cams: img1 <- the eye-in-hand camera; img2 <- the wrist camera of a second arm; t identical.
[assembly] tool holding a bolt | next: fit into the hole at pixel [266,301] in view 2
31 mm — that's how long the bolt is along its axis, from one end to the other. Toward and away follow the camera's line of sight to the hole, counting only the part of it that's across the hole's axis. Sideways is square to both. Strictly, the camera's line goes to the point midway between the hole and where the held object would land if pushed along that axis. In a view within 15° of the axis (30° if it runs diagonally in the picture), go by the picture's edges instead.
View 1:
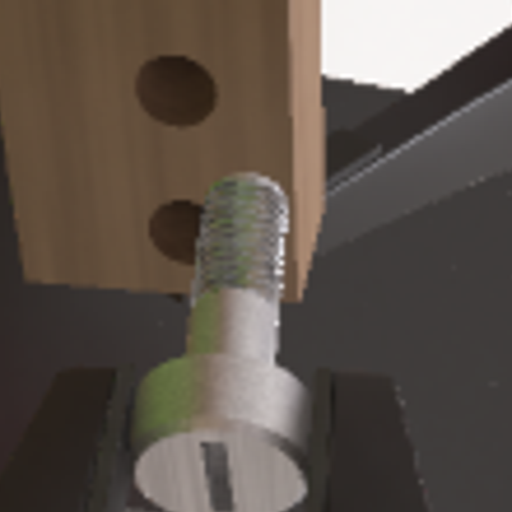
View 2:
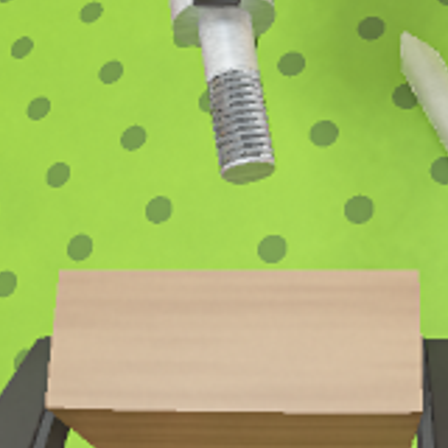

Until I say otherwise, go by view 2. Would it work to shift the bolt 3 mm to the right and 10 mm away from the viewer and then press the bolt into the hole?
No. Swing the bolt's back end 11° to the right and 5° away from the viewer, pivoting on its leading end. Then make that move, and slide it straight in.
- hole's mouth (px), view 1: (176, 91)
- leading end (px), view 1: (245, 200)
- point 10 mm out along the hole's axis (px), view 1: (153, 145)
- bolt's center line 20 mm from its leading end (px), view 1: (229, 369)
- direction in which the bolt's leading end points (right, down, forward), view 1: [0.01, -0.73, 0.68]
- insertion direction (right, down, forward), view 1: [0.11, -0.59, 0.80]
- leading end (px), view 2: (248, 172)
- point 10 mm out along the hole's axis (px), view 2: (268, 235)
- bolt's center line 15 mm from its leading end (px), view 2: (232, 76)
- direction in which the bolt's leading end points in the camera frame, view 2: [0.19, 0.94, -0.29]
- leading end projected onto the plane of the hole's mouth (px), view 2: (244, 275)
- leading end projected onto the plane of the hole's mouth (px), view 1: (273, 115)
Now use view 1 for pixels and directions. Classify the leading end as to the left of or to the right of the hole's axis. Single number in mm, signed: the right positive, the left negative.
10
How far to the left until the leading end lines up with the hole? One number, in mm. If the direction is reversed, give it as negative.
10
